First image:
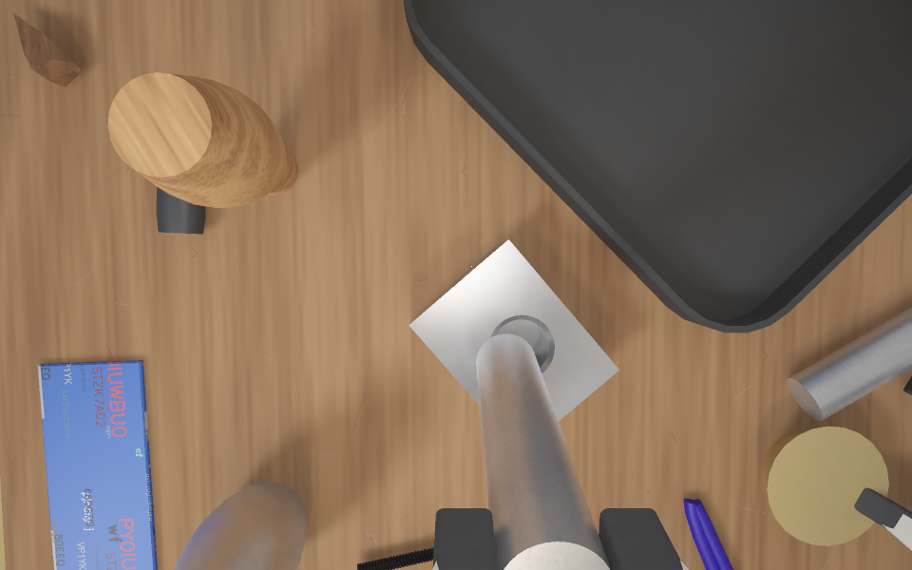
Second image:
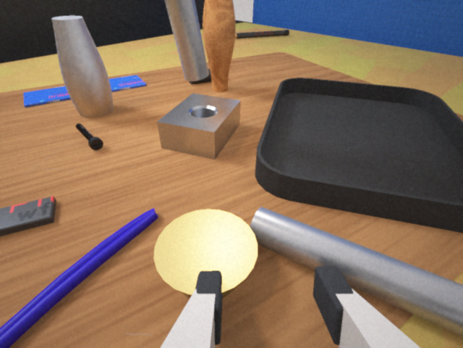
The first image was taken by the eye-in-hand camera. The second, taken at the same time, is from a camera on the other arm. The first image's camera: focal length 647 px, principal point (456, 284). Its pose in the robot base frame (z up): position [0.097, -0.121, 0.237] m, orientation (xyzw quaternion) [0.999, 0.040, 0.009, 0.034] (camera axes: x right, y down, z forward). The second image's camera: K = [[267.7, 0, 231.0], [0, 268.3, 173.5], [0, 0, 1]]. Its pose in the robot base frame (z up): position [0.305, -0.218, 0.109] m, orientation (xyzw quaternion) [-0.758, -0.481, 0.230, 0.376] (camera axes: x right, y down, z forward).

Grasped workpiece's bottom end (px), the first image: (505, 362)
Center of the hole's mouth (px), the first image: (521, 348)
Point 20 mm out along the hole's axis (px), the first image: (529, 358)
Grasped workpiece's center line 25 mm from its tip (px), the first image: (513, 395)
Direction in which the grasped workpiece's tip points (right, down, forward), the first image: [0.00, -0.23, 0.97]
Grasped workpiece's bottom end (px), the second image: (196, 75)
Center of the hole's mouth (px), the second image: (203, 111)
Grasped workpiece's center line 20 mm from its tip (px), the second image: (190, 46)
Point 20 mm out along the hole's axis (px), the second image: (201, 85)
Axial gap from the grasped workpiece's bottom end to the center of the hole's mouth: 24 mm
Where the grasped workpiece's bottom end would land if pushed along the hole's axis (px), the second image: (198, 107)
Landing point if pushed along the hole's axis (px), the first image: (499, 348)
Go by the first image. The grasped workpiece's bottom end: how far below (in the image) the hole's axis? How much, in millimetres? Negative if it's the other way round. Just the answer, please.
0
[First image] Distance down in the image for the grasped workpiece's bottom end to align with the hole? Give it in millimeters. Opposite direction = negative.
0
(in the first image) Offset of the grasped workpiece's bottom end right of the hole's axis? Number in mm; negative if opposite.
-8
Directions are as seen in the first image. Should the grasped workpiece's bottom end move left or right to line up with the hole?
Right
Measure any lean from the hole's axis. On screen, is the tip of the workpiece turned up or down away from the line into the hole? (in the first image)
up
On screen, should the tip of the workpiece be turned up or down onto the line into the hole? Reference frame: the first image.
down
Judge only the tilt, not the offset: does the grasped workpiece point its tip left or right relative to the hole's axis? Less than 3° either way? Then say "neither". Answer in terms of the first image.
neither
